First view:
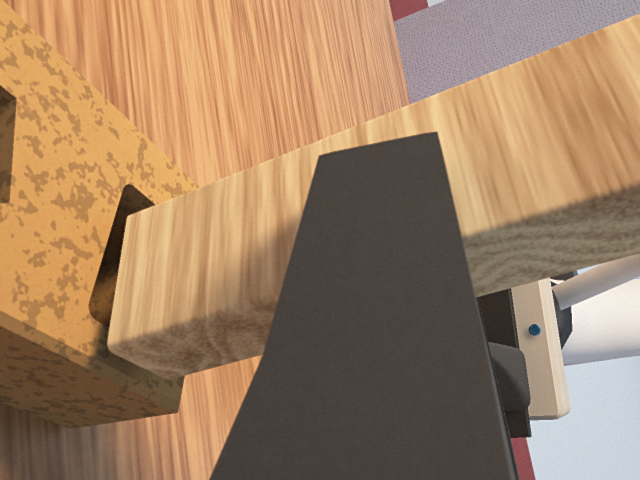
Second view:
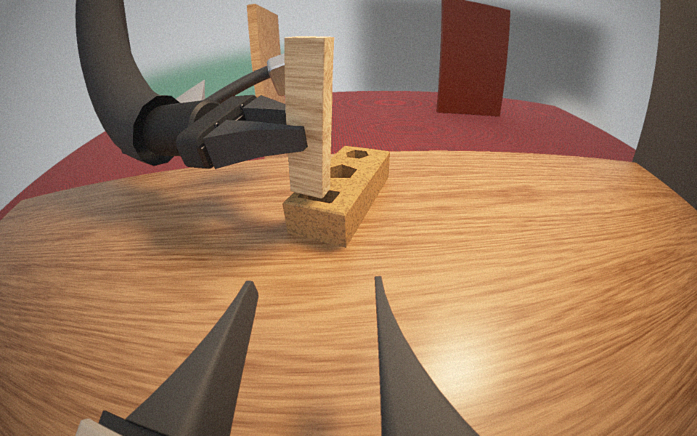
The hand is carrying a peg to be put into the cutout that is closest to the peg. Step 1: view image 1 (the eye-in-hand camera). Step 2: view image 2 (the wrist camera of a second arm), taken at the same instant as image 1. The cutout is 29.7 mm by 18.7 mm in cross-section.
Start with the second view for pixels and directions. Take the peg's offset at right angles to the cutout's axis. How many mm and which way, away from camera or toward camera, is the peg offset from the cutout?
3.4 mm away from the camera.

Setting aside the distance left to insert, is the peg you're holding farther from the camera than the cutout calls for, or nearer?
Farther

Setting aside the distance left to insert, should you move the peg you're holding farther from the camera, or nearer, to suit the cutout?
Nearer

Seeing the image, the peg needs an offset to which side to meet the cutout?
The right

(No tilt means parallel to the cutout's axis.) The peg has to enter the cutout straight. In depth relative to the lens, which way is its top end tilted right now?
Toward the lens

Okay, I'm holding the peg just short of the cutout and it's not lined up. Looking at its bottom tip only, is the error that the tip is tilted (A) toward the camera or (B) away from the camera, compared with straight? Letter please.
B

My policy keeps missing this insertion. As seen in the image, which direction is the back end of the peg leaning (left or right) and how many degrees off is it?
Right, 4 degrees

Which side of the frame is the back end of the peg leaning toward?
Right

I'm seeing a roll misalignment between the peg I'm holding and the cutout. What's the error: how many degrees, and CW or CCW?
3° CCW

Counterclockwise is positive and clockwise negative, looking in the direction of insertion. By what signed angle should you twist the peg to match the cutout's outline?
-3°

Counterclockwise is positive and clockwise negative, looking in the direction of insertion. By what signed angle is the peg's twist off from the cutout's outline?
+3°
